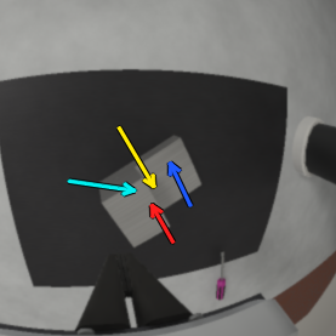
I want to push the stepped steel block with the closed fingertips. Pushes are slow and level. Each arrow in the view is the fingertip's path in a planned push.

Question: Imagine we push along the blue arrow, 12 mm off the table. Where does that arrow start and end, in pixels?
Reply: From (190, 205) to (170, 163)

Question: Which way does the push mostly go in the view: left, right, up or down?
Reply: up

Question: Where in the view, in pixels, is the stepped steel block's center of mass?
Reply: (145, 193)

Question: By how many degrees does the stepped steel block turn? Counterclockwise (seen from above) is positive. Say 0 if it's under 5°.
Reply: 39
